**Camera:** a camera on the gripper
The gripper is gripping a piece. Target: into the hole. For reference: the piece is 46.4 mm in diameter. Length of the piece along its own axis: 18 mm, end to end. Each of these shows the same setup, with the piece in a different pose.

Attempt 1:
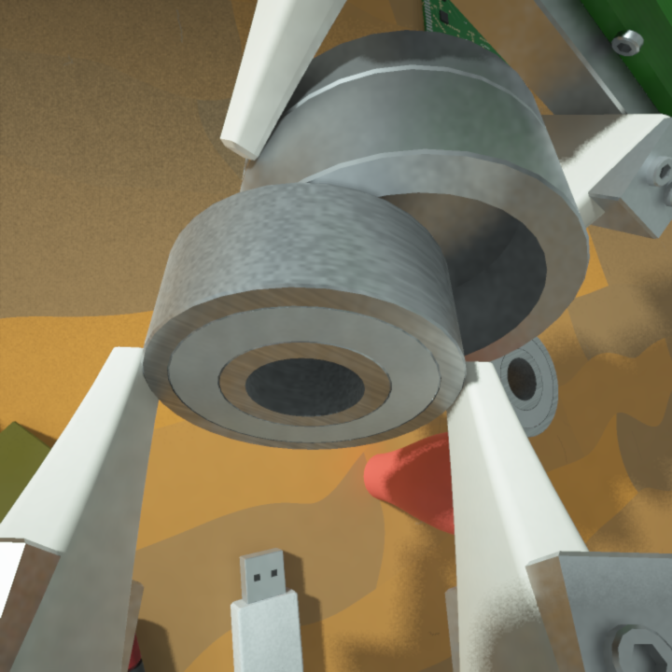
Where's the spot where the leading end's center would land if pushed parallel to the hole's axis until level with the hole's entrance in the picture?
[309, 293]
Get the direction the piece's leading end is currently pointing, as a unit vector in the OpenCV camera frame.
[0.01, -0.82, 0.57]
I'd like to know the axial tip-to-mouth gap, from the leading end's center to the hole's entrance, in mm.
1.1 mm

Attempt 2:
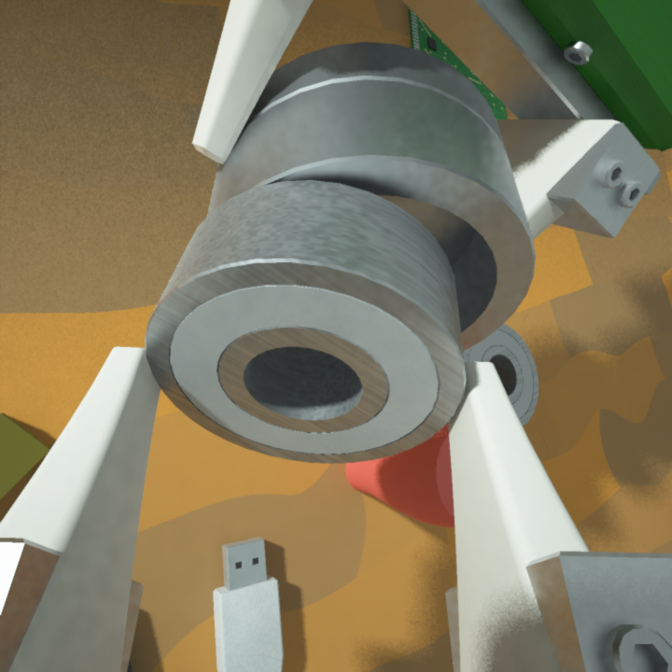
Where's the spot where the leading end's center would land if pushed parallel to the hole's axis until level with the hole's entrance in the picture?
[318, 284]
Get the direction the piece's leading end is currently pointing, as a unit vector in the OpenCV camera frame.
[0.11, -0.73, 0.67]
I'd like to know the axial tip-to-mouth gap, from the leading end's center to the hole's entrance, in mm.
4.7 mm

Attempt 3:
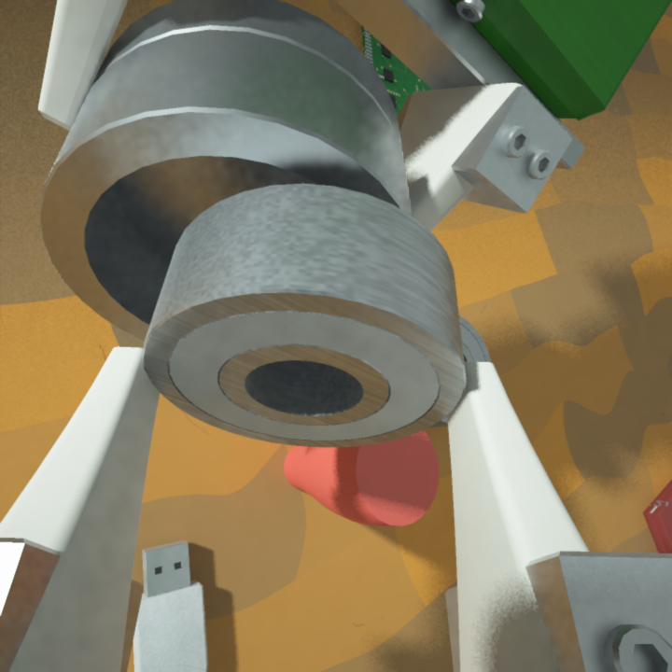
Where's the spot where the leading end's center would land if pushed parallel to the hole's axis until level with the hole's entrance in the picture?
[313, 285]
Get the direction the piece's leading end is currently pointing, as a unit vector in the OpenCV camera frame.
[0.06, -0.83, 0.55]
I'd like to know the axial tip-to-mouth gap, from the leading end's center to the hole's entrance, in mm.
2.8 mm
